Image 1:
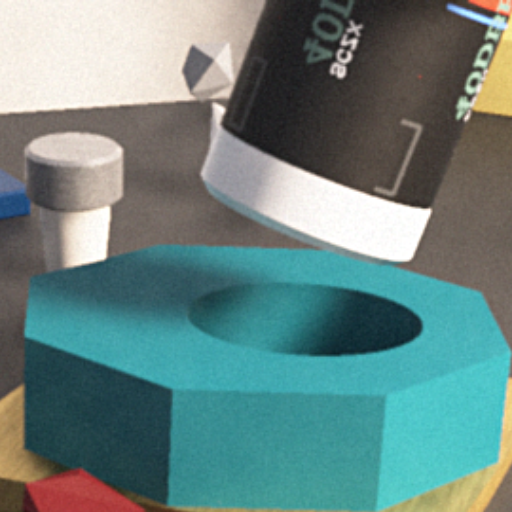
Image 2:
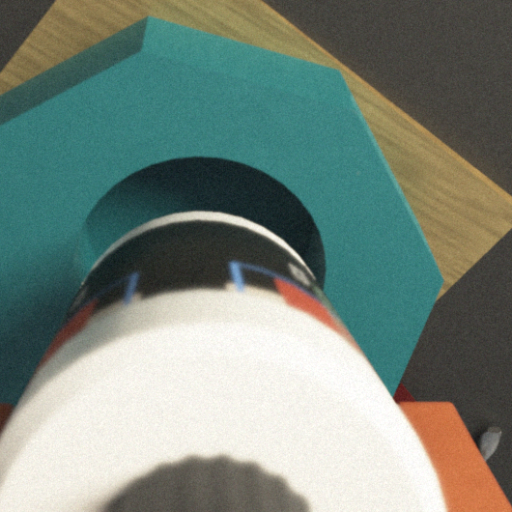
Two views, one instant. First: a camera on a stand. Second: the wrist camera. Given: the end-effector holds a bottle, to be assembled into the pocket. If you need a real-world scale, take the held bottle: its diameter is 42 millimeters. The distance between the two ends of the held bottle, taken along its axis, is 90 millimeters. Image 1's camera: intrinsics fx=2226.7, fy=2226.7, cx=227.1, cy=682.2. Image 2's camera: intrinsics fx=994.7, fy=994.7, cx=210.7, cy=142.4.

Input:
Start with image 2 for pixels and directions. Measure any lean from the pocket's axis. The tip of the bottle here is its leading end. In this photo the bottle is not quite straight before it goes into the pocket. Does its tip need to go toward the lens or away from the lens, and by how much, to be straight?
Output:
Toward the lens, 19°
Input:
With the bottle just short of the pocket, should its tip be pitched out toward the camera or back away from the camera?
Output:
Out toward the camera
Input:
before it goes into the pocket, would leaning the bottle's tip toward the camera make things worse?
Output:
no
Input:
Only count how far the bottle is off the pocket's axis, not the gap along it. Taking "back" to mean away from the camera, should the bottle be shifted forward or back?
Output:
forward
